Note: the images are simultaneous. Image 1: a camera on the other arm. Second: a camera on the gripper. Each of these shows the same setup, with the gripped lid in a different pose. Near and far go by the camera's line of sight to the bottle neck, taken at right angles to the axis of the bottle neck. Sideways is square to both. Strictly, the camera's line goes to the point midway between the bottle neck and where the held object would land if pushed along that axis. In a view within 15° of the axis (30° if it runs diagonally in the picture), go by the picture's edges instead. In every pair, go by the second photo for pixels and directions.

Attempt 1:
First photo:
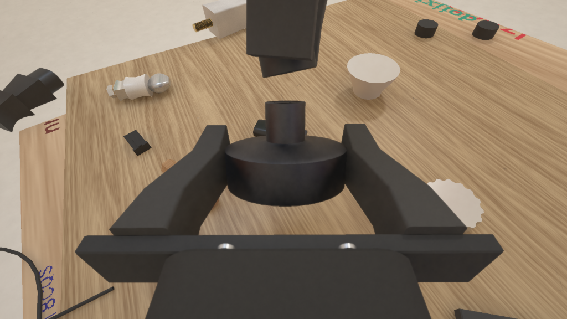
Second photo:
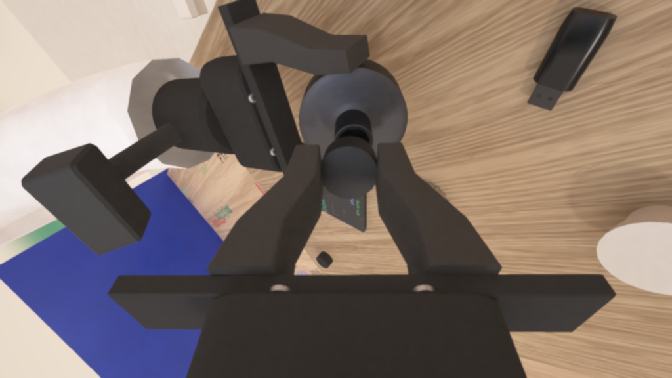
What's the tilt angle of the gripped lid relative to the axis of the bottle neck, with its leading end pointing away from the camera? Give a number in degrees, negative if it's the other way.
10

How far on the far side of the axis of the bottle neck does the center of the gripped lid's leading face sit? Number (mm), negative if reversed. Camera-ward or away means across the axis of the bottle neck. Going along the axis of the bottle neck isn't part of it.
2
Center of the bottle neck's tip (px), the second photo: [353, 143]
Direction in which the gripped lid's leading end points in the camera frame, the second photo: [0.10, -0.47, 0.88]
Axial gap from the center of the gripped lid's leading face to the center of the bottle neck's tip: 12 mm

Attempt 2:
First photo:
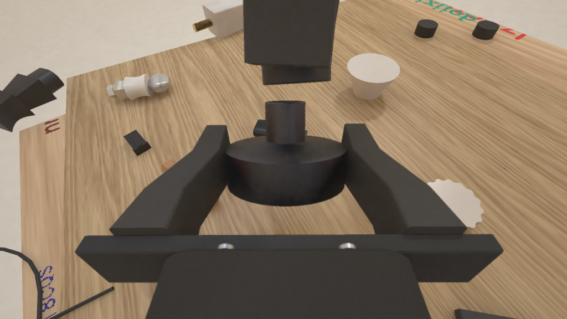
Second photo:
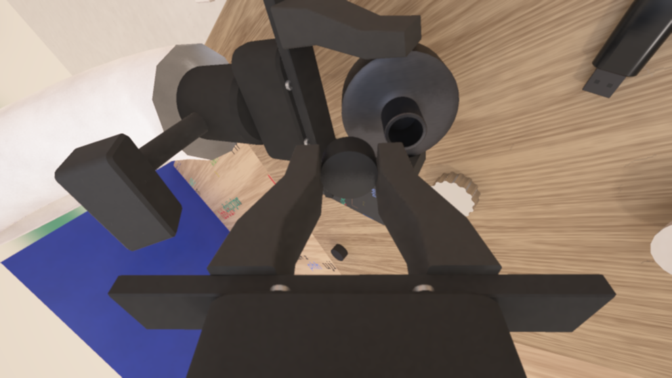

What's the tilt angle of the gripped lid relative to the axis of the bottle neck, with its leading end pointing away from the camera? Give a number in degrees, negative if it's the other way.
3

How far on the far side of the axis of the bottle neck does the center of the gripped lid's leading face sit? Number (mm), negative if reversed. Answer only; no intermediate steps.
4
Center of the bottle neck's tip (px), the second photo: [405, 132]
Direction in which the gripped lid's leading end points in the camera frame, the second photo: [0.03, -0.60, 0.80]
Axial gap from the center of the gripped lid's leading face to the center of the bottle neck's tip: 7 mm

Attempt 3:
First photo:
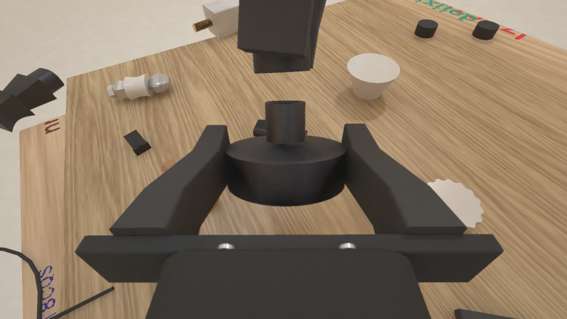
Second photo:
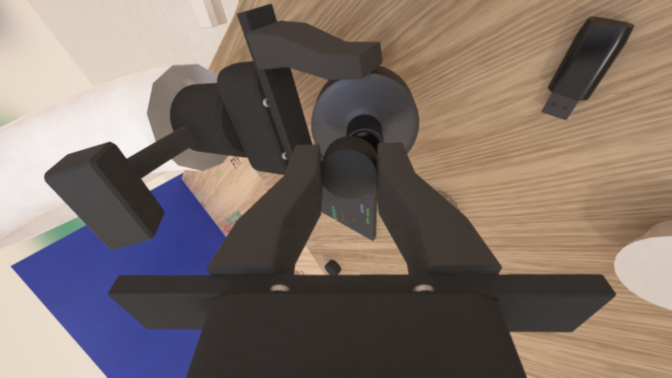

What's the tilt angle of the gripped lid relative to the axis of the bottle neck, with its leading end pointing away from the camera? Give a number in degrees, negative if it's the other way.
1

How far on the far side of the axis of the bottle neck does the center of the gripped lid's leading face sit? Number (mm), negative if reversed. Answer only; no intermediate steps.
0
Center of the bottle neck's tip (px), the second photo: [364, 147]
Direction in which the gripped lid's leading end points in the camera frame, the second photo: [0.14, -0.56, 0.82]
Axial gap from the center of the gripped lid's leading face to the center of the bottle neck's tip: 12 mm

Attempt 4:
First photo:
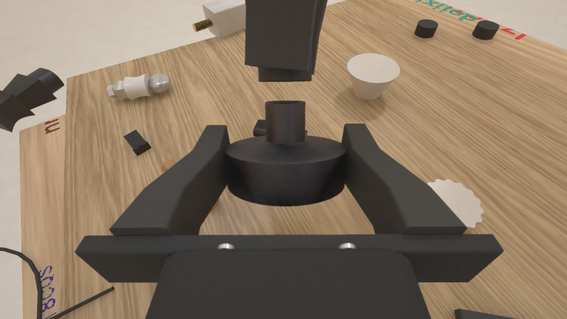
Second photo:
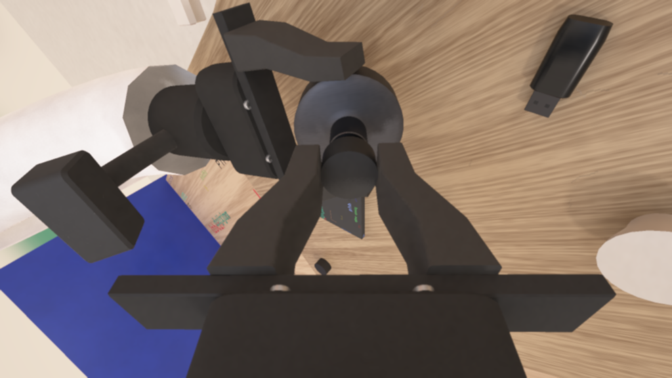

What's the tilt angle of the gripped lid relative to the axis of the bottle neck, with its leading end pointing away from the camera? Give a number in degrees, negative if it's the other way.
0

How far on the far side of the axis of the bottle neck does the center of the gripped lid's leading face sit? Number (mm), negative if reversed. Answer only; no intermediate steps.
0
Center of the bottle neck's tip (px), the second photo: [348, 150]
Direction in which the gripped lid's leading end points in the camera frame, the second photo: [0.03, -0.60, 0.80]
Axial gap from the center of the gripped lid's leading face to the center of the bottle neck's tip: 8 mm

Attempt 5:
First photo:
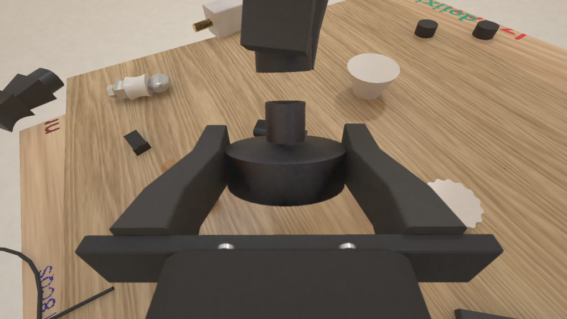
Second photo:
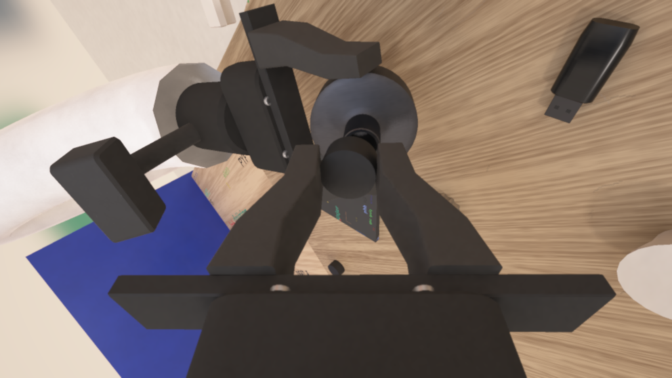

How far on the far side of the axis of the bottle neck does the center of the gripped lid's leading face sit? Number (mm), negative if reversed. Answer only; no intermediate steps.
0
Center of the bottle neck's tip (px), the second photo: [361, 146]
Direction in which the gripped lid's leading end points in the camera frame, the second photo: [0.20, -0.57, 0.80]
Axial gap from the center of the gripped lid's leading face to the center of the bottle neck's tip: 12 mm

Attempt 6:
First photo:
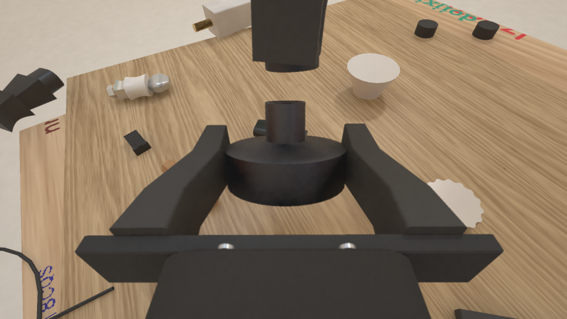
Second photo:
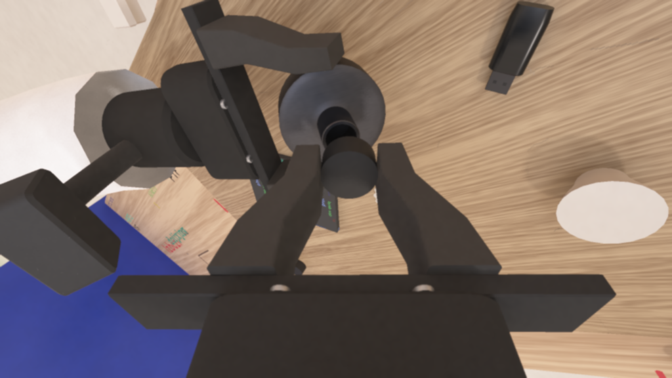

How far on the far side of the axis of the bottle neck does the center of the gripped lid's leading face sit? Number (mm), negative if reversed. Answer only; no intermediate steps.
3
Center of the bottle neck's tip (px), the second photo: [341, 139]
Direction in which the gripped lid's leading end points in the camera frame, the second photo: [0.03, -0.60, 0.80]
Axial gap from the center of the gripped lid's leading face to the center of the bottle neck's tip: 14 mm
